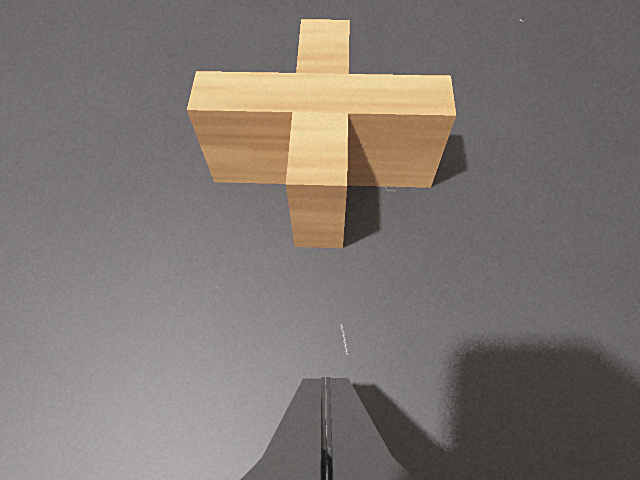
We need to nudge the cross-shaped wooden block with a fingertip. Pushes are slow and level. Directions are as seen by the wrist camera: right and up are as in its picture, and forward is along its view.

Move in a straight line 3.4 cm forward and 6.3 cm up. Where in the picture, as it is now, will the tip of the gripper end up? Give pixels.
(323, 153)

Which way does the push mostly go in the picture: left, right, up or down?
up

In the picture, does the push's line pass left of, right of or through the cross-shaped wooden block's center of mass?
Through it

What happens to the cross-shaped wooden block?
It slides along with almost no turn.

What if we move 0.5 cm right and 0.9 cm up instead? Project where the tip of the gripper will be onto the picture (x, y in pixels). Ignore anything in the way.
(349, 372)
